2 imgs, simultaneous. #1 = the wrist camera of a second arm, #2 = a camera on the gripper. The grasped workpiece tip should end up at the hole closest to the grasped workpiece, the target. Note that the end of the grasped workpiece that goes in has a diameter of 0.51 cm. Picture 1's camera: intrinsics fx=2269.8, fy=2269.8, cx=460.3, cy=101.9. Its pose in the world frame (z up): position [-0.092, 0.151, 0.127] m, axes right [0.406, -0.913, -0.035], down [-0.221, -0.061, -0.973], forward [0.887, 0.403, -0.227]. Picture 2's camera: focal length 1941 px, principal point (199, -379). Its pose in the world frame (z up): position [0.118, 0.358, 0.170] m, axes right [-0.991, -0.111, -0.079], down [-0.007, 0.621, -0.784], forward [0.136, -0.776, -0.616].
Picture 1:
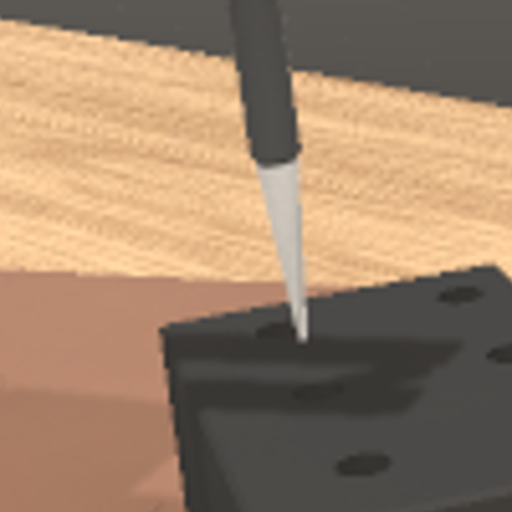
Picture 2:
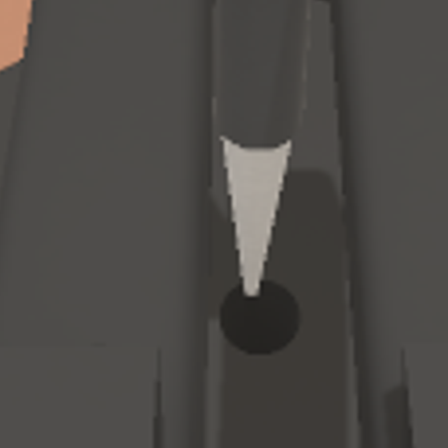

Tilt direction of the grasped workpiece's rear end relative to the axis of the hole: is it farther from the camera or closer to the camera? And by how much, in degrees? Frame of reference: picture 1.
2° closer
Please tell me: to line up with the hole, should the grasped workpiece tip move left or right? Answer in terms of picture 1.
Right
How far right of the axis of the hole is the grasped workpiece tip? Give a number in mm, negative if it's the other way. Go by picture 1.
-1.0
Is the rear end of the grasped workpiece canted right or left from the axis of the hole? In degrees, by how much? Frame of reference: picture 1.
1° left
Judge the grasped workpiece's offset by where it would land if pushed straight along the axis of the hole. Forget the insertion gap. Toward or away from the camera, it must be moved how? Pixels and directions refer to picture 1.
Toward the camera
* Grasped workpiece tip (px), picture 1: (303, 337)
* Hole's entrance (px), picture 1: (318, 391)
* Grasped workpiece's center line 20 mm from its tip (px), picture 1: (279, 179)
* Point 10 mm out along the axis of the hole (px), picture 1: (308, 312)
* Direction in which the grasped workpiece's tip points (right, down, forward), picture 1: [0.12, 0.95, 0.28]
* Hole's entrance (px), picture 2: (259, 316)
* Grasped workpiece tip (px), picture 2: (251, 289)
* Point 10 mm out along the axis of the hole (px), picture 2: (257, 249)
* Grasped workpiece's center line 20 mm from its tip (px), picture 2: (256, 139)
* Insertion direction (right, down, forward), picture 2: [0.04, 0.75, 0.66]
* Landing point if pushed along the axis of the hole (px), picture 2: (253, 332)
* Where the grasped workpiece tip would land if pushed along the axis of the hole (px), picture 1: (309, 389)
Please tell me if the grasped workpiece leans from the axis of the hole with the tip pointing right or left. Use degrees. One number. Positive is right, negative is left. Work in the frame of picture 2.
-2
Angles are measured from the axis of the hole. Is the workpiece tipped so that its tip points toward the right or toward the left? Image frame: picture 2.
Its tip points toward the left.
